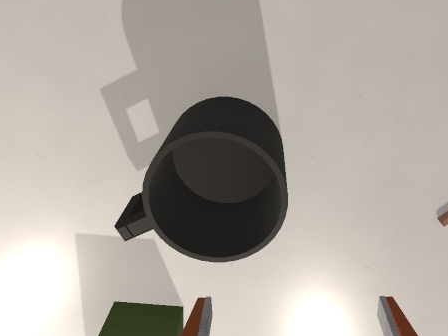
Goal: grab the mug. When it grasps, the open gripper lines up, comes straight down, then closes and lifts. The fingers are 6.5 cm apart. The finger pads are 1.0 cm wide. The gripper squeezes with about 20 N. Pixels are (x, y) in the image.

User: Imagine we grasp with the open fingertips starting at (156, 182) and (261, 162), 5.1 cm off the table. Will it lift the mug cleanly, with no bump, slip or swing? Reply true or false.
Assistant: false
